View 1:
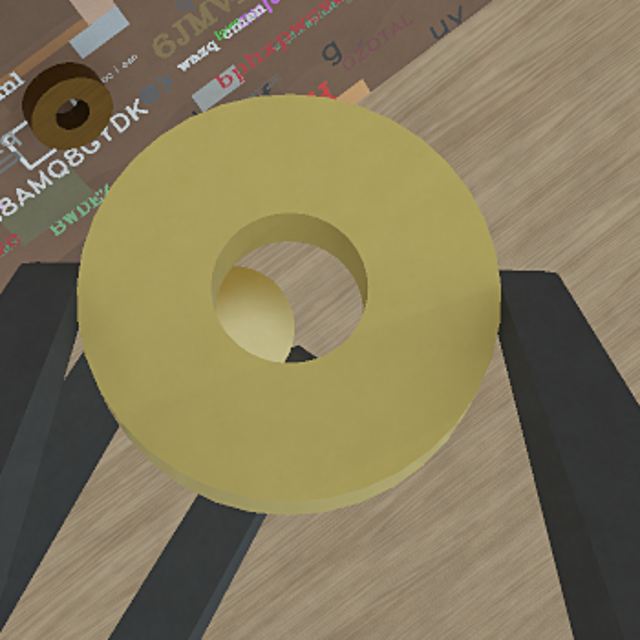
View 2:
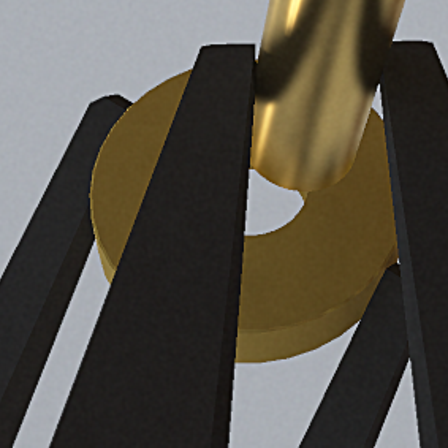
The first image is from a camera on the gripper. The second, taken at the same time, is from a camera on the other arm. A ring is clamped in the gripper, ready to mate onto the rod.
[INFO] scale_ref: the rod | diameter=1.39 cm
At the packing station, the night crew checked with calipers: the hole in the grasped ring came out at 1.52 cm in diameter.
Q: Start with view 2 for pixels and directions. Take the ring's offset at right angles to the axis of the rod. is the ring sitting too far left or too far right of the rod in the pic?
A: too far left
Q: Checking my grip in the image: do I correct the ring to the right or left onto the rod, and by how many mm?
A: Right, 4.9 mm
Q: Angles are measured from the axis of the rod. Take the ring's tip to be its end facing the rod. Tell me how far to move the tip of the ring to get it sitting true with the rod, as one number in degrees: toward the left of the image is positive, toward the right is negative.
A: -7°
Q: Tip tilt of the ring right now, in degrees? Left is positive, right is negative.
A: +7°
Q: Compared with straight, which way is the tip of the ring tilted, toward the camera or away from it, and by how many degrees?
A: Toward the camera, 2°
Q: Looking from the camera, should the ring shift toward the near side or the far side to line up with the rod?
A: Near side
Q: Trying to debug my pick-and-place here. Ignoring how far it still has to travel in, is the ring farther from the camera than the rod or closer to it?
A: Farther
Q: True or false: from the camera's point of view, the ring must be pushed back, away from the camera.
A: False
